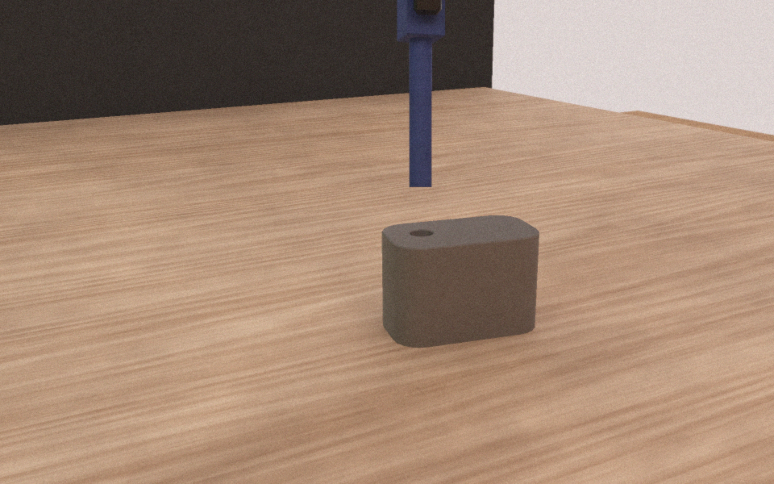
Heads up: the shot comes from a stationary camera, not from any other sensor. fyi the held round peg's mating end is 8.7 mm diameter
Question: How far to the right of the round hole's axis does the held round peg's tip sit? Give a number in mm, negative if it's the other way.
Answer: -0.4
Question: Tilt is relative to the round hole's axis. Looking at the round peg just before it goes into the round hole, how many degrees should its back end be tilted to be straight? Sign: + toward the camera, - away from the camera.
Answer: +15°
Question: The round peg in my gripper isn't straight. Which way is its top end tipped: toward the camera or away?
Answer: Away from the camera.
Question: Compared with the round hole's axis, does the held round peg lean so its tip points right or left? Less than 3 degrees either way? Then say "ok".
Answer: ok
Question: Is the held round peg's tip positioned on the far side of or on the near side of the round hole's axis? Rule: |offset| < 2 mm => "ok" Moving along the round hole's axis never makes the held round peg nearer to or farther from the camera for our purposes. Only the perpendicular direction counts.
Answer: ok
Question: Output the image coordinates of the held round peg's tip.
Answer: [420, 186]
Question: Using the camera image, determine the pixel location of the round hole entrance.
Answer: [421, 232]
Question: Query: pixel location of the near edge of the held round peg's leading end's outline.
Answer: [420, 186]
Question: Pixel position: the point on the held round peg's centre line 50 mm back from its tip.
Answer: [420, 54]
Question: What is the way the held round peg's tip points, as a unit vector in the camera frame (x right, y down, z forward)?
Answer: [0.00, 1.00, 0.04]
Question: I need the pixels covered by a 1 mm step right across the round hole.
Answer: 2.6
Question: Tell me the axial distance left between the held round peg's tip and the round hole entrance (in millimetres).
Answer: 18.4 mm
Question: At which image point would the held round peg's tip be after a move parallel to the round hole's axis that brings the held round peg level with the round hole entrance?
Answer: [420, 232]
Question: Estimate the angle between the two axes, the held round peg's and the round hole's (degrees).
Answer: 15 degrees
